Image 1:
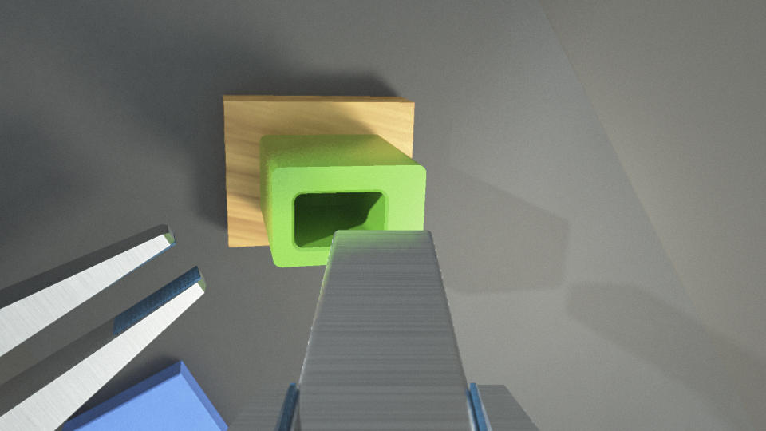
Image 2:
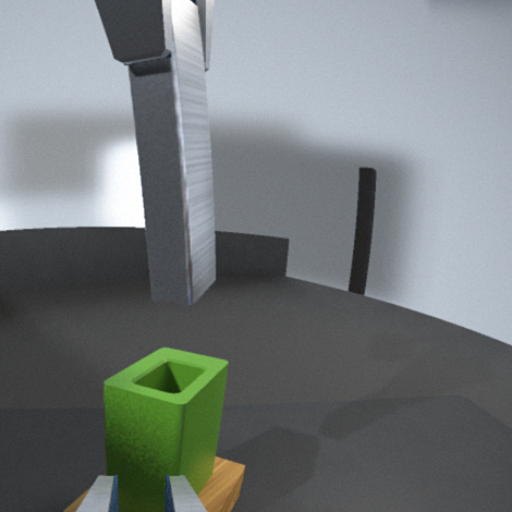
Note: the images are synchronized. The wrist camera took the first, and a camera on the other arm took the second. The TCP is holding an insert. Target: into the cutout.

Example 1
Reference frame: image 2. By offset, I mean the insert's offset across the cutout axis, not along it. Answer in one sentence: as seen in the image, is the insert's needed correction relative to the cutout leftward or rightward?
Its needed correction is leftward.
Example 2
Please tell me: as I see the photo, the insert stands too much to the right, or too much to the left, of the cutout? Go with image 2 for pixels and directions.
Too much to the right
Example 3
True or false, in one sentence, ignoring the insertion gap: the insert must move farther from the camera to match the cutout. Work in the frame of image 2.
False, it must not move farther from the camera.
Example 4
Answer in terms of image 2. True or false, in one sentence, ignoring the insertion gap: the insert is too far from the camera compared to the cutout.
True, it is too far from the camera.
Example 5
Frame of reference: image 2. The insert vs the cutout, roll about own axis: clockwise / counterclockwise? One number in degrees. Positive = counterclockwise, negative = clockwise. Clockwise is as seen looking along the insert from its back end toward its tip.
2
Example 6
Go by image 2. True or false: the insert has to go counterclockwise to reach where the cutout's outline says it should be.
False.
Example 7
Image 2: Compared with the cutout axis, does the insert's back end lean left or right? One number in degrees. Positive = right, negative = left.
-6
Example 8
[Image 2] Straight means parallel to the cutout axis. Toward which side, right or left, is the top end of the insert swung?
left
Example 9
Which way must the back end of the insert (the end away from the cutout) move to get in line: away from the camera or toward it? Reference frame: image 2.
Away from the camera
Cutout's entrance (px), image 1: [340, 220]
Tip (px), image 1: [382, 257]
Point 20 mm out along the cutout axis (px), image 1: [352, 239]
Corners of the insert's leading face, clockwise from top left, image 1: [333, 230], [432, 230], [431, 284], [334, 284]
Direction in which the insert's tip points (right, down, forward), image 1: [0.00, -0.28, 0.96]
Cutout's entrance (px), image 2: [171, 374]
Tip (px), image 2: [185, 288]
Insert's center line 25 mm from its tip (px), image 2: [181, 225]
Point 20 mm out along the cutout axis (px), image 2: [174, 325]
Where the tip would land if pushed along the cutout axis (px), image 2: [180, 370]
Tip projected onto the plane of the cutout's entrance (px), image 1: [358, 222]
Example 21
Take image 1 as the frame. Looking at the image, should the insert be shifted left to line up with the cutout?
Yes
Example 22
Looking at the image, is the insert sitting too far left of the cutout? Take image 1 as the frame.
No
